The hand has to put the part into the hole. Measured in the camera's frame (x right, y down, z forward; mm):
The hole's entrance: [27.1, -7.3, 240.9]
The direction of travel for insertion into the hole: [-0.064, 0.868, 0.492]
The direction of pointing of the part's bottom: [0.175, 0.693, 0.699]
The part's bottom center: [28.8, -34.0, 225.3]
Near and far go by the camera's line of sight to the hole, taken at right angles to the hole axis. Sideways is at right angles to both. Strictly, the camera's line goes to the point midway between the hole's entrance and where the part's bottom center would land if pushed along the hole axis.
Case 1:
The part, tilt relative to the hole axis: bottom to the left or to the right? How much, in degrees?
right, 11°
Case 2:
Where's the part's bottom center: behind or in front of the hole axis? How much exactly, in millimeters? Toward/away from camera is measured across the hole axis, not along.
in front, 1 mm
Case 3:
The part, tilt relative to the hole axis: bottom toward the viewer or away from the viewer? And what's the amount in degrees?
away, 18°
